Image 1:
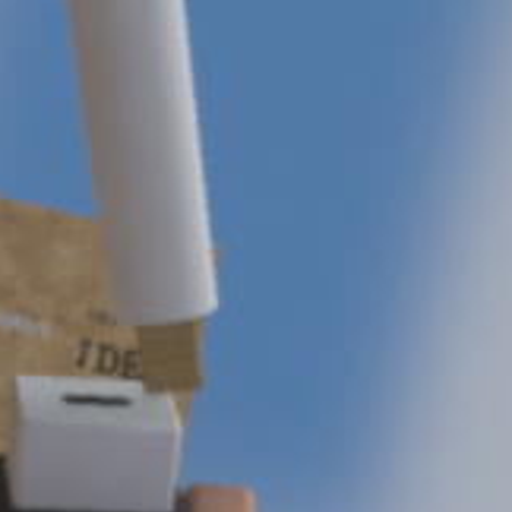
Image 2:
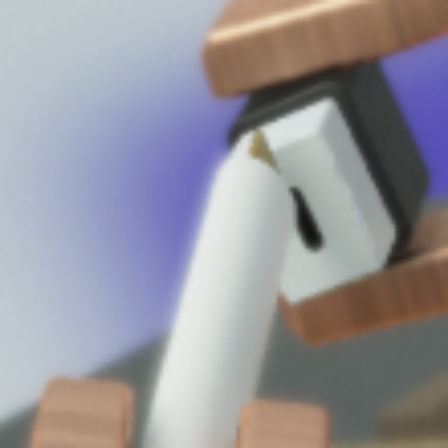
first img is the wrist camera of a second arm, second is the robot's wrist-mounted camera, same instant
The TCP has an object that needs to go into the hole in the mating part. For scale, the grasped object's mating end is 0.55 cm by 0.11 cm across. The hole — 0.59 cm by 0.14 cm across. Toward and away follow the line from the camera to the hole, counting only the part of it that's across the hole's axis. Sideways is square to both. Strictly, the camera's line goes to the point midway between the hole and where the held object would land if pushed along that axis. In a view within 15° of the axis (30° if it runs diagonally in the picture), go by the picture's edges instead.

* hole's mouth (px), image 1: (96,400)
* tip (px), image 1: (174,390)
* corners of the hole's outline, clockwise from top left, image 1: (63,395), (127,398), (129,405), (64,402)
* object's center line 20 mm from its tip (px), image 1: (145,167)
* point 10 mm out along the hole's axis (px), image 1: (106,294)
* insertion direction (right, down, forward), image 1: [-0.12, 0.82, 0.56]
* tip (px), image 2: (267,154)
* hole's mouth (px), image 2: (302,219)
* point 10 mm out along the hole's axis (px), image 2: (283,259)
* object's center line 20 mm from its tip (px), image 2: (233,287)
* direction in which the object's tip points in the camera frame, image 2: [0.12, -0.72, 0.68]
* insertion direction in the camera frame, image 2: [0.17, -0.54, 0.83]
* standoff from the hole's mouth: 1 mm
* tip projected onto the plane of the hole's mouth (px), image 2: (270,149)
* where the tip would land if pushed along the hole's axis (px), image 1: (172,404)

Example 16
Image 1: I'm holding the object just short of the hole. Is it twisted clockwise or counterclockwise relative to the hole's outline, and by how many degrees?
Clockwise, 9 degrees.

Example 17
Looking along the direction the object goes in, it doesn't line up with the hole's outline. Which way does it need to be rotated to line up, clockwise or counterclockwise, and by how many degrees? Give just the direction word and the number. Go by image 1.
counterclockwise 9

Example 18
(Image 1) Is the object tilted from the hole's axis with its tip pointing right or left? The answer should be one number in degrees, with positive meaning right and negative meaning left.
+14

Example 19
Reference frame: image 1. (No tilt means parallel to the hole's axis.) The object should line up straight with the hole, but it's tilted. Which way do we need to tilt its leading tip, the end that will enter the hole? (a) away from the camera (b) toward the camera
a

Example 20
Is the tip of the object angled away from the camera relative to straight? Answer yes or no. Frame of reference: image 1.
no
